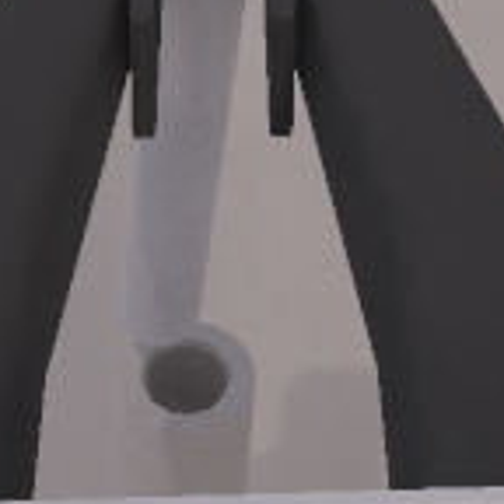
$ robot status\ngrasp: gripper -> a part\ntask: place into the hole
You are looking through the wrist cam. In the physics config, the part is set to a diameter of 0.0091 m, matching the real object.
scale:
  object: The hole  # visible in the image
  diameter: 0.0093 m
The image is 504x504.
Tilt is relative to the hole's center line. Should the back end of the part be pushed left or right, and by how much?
Left, 3°
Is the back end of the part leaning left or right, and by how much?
Right, 3°
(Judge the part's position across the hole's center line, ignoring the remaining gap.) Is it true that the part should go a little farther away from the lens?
No
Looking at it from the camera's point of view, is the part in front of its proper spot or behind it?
behind
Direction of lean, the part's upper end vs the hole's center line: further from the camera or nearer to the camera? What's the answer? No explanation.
Nearer
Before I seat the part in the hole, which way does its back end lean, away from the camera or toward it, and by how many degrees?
Toward the camera, by 7 degrees.
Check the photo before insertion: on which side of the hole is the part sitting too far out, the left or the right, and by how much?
The left, 3 mm
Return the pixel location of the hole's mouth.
(186, 375)
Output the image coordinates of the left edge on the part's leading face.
(119, 307)
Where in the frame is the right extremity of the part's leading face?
(199, 313)
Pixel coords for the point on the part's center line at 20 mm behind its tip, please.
(176, 182)
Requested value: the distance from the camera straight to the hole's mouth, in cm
19.4 cm
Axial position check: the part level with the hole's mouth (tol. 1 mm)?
No
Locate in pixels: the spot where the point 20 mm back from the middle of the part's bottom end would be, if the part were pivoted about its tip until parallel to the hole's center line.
(168, 166)
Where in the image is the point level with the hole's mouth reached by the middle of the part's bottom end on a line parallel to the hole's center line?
(157, 350)
